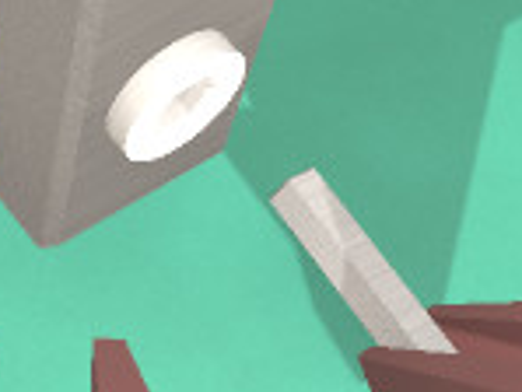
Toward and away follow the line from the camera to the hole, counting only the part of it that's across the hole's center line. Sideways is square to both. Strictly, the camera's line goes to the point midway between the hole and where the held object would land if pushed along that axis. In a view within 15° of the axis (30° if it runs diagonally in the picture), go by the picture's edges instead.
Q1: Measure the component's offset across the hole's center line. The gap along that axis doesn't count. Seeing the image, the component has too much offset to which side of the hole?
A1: The right
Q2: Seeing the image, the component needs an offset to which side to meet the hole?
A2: The left
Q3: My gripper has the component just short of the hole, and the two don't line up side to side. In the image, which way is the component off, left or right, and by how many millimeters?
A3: Right, 3.5 mm
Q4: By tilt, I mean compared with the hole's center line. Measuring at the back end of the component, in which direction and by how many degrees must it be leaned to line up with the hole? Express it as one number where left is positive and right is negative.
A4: -5°
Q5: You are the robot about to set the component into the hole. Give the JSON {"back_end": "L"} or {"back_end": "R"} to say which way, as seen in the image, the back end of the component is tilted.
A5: {"back_end": "L"}
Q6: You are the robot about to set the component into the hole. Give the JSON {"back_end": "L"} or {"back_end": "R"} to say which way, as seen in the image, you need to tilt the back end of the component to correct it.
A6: {"back_end": "R"}
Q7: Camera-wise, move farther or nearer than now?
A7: Nearer
